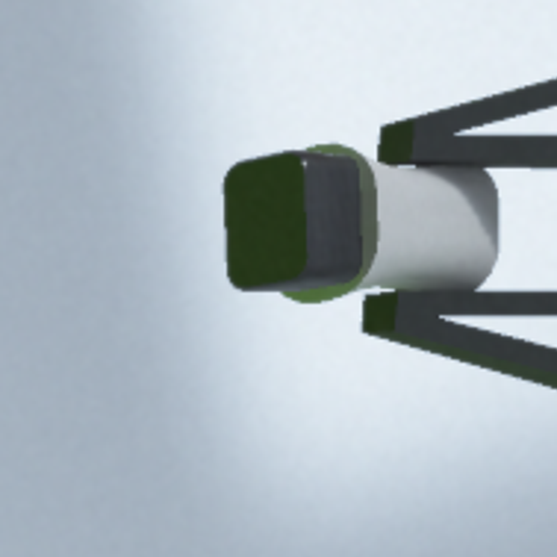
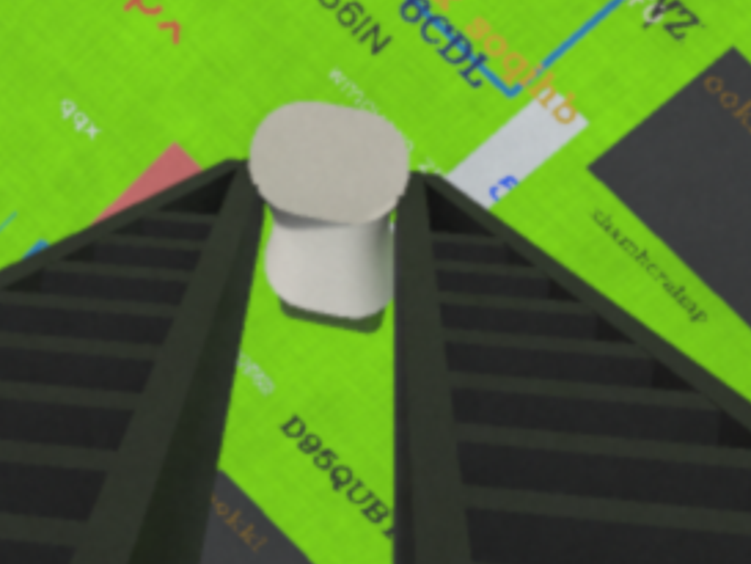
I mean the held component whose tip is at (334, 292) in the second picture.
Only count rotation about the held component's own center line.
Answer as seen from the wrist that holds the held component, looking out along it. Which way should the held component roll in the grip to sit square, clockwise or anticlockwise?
Anticlockwise
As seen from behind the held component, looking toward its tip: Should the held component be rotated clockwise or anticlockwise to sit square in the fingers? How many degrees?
Anticlockwise, 7°
